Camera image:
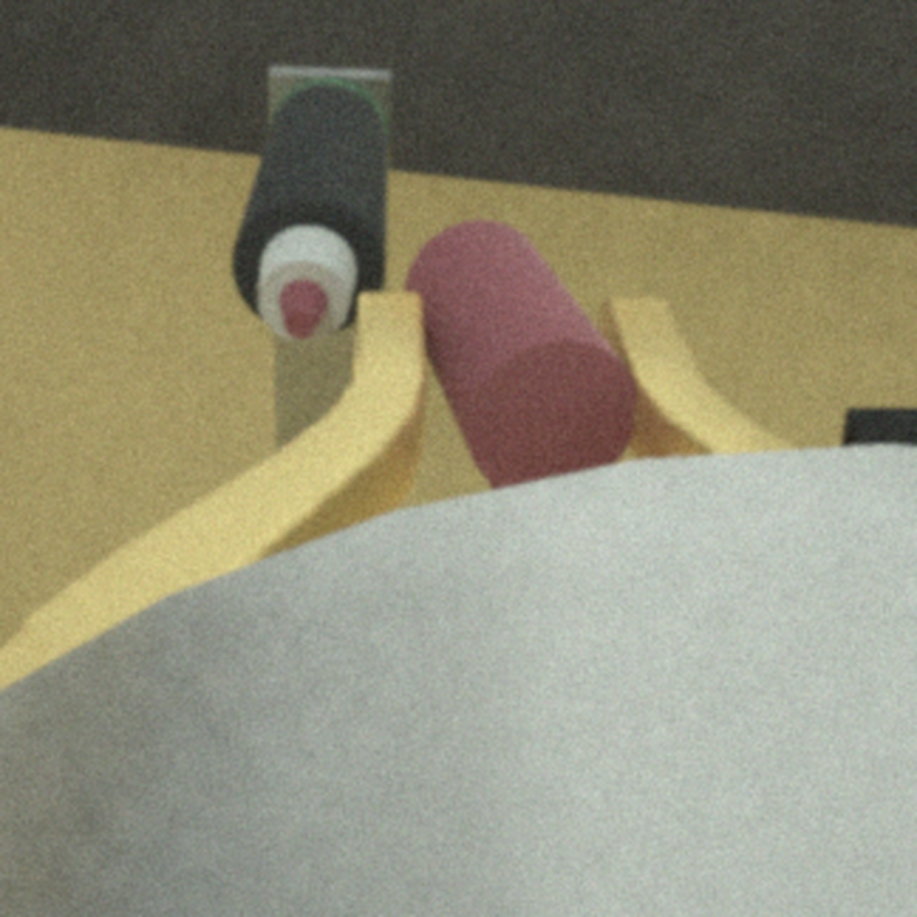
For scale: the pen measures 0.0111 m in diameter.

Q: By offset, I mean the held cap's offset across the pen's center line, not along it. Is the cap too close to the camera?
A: Yes.
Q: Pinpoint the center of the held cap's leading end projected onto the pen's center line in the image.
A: [299, 331]
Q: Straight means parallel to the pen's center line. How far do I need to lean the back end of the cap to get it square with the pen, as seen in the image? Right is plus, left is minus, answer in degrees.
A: -10°
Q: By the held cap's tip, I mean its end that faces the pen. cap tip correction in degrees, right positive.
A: 10
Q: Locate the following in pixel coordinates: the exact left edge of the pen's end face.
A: [284, 325]
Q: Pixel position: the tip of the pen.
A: [300, 325]
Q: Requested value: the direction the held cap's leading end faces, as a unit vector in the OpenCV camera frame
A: [-0.23, -0.41, 0.88]
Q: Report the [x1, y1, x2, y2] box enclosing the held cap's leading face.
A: [404, 219, 543, 350]
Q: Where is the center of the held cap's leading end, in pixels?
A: [474, 286]
